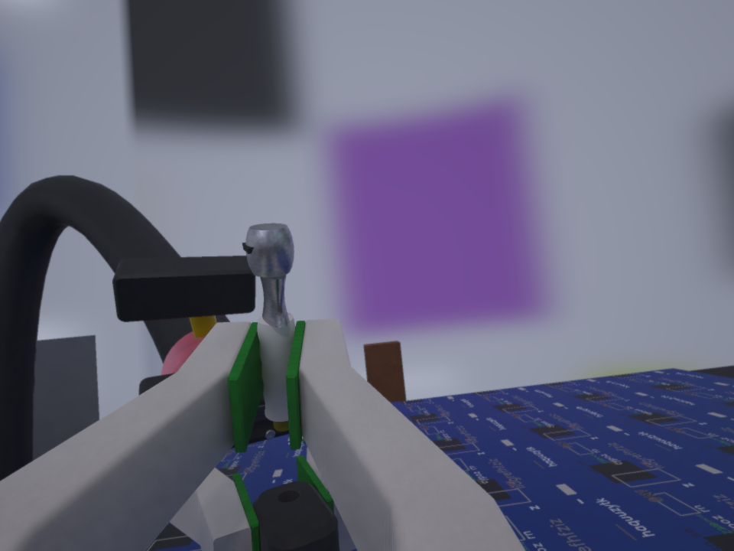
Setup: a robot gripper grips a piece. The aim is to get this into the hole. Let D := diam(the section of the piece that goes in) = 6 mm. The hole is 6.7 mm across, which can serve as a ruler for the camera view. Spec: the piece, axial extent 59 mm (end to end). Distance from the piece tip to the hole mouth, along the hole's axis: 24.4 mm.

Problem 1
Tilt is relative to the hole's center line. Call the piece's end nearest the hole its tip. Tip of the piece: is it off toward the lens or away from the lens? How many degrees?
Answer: Away from the lens, 15°
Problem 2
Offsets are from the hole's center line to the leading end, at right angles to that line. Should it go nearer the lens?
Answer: No
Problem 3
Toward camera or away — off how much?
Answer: 6.0 mm toward the camera.
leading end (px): (284, 425)
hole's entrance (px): (288, 495)
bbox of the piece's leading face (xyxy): [273, 418, 294, 431]
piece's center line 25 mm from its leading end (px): (278, 347)
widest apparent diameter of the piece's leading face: 21 px
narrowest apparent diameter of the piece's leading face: 12 px
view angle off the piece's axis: 54 deg
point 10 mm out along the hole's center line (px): (286, 463)
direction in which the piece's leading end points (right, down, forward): [0.01, 0.96, 0.30]
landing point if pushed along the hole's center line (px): (290, 506)
